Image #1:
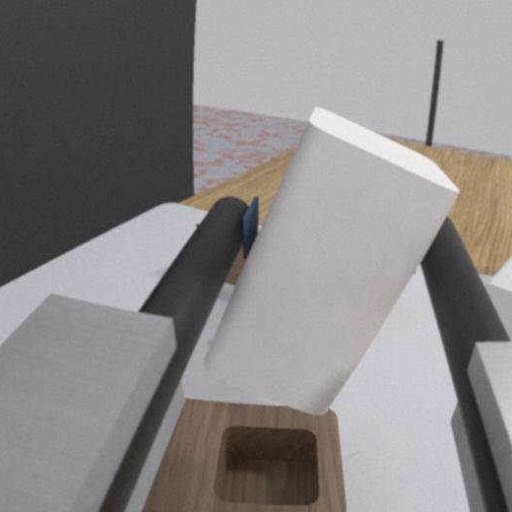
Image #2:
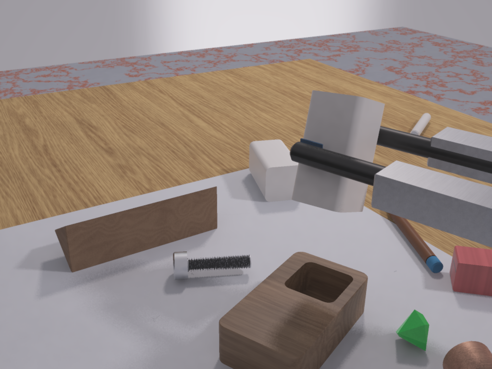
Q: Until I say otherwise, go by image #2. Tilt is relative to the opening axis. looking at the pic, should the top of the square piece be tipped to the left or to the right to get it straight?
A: left
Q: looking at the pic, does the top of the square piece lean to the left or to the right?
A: right
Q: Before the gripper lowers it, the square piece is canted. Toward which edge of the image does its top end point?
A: Right
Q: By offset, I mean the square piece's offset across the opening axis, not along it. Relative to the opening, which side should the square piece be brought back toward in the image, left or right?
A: Left
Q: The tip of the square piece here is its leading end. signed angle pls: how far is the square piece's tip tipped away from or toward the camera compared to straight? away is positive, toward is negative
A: -20°
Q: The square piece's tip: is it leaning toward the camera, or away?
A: toward
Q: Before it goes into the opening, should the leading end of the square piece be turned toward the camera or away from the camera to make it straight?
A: away
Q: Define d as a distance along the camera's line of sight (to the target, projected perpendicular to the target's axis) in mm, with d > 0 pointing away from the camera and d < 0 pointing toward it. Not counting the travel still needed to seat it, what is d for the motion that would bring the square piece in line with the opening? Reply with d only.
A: -1.8
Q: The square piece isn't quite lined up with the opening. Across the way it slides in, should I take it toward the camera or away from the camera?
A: toward
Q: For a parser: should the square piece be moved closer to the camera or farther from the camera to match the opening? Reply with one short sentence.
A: It should be moved closer to the camera.
